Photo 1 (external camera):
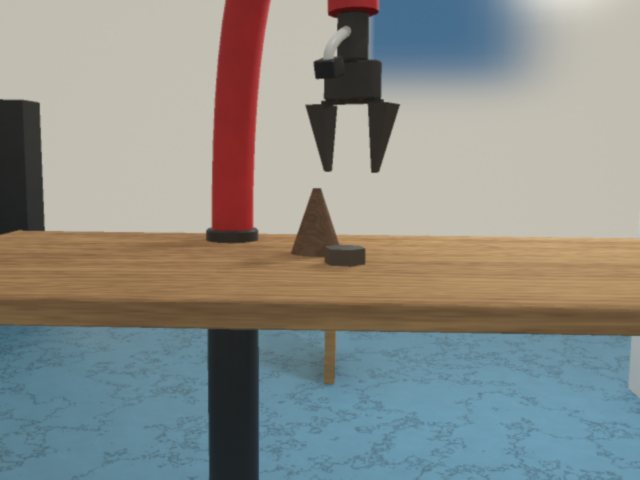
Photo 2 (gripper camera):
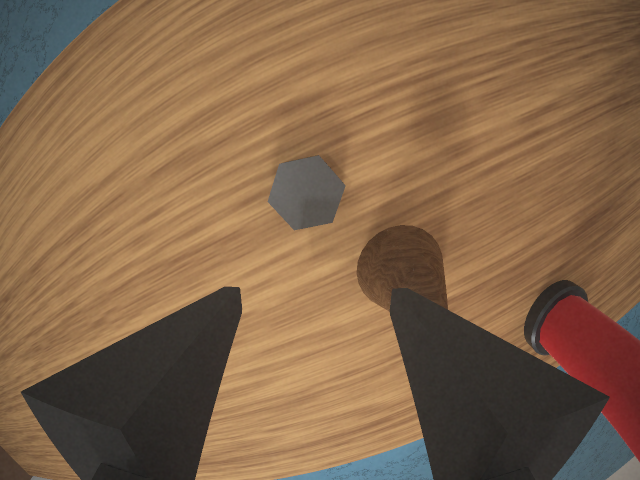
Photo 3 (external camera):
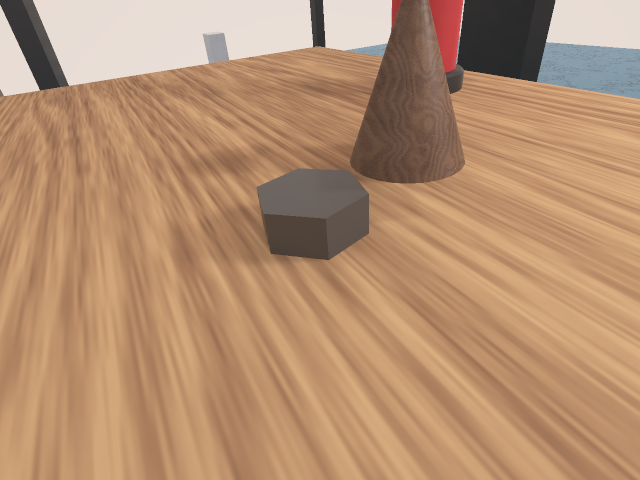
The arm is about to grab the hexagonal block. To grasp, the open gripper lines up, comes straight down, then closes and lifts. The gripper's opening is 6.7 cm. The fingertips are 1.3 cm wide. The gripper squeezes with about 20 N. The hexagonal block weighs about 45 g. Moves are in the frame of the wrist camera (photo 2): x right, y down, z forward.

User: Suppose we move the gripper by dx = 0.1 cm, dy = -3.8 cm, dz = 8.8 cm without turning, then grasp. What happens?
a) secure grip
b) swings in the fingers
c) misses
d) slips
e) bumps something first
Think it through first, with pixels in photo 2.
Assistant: Open fingertips: [272, 223] and [364, 224]
Their height above the table: 2.9 cm
Way in: clear.
Between the pads: nothing. They close 0.7 cm short of it.
Answer: c

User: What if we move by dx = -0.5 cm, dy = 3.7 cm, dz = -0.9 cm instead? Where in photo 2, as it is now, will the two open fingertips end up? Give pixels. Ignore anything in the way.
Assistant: [230, 381] and [380, 384]

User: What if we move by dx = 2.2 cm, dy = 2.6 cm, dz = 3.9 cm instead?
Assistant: [296, 330] and [409, 329]
